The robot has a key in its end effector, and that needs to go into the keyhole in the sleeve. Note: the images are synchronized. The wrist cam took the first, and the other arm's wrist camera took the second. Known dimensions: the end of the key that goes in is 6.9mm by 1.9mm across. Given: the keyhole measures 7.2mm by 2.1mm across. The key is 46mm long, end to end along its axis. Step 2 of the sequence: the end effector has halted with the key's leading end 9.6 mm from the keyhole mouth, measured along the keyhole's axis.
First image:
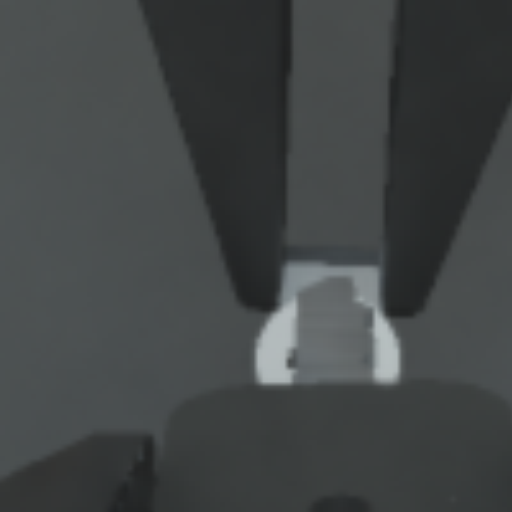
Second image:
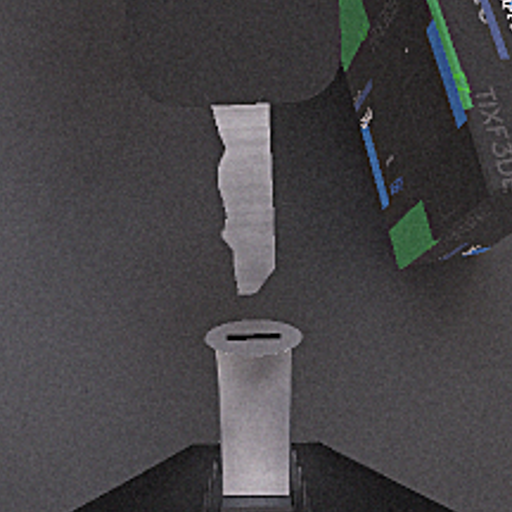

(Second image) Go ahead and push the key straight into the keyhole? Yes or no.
No. Swing the key's tail end 5° to the near side, pivoting on its tip. Twist it 4° clockwise, as seen from its tail end. Shift the key 0.7 mm right and 9.7 mm to the far side. Then push it straight in.

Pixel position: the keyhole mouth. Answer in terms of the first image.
(327, 360)

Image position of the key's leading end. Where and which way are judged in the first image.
(339, 287)

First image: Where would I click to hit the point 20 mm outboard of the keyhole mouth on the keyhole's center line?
(323, 440)

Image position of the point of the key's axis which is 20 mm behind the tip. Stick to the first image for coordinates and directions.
(340, 388)

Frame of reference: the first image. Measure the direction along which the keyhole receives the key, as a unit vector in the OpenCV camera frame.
[0.08, -0.21, 0.97]

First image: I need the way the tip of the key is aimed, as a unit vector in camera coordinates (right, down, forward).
[0.06, -0.31, 0.95]

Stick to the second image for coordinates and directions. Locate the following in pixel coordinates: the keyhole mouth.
(253, 337)

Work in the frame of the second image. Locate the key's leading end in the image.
(246, 292)

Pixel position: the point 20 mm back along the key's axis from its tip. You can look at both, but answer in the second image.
(238, 122)

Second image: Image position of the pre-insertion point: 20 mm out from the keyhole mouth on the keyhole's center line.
(249, 188)

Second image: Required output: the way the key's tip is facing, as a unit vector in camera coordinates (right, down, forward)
[0.06, 0.97, 0.25]

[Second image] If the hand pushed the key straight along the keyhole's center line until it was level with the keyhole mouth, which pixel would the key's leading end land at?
(248, 366)

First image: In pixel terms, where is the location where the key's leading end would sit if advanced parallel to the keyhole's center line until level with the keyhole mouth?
(340, 257)
